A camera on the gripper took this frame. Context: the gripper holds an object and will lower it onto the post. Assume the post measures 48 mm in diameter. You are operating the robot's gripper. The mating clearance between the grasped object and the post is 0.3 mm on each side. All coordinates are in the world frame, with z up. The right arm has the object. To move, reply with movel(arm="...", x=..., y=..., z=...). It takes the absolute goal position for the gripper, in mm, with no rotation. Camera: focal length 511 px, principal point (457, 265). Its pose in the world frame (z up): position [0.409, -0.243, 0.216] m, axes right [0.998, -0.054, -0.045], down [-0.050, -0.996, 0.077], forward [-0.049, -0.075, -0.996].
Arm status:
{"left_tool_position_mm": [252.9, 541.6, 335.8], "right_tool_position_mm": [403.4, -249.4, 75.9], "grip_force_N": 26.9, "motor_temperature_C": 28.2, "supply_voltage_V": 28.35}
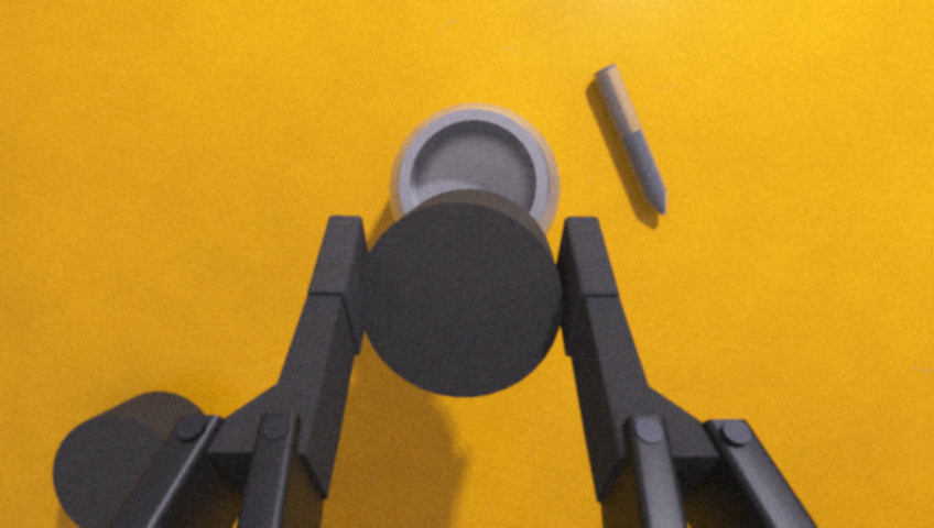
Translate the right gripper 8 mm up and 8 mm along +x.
movel(arm="right", x=411.4, y=-249.4, z=83.9)
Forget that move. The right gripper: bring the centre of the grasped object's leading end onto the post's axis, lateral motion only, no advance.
movel(arm="right", x=406.0, y=-222.2, z=75.9)
